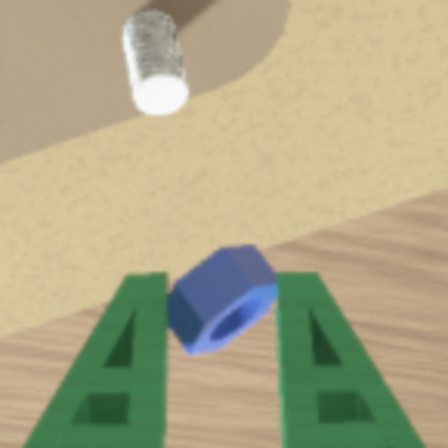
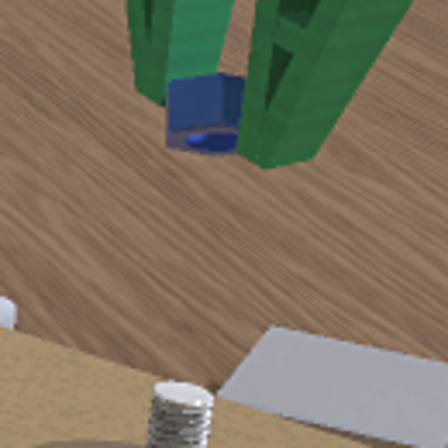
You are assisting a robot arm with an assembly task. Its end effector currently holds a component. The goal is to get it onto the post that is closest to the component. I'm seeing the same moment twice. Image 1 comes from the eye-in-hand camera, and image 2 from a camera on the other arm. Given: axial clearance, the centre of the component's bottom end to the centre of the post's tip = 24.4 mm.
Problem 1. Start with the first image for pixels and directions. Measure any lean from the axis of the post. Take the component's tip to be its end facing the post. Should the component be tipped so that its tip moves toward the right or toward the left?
Its tip should move toward the right.
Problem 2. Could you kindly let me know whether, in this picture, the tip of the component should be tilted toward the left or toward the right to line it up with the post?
The tip should be tilted toward the right.
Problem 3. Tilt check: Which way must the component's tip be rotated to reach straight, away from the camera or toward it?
The tip must be rotated 20° away from the camera.
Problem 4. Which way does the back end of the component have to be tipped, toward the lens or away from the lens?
Toward the lens
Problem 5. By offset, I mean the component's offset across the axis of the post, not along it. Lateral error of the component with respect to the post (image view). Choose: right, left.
Right
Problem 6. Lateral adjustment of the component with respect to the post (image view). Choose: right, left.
Left
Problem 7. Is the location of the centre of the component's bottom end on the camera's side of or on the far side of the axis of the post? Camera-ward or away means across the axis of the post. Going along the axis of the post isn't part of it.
Far side
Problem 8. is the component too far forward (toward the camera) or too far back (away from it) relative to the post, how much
too far back, 1.4 mm
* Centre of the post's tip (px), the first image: (161, 95)
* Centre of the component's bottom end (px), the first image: (205, 277)
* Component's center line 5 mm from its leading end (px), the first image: (236, 318)
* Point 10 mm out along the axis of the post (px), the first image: (174, 161)
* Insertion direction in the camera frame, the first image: [-0.17, -0.62, 0.76]
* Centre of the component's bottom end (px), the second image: (218, 141)
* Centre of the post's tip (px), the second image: (183, 391)
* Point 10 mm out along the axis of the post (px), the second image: (196, 292)
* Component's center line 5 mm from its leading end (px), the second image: (218, 91)
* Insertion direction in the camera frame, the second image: [-0.09, 0.97, 0.20]
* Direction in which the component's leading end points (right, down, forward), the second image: [-0.05, 0.94, -0.33]
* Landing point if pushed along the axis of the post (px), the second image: (185, 386)
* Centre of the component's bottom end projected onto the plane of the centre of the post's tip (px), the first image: (170, 103)
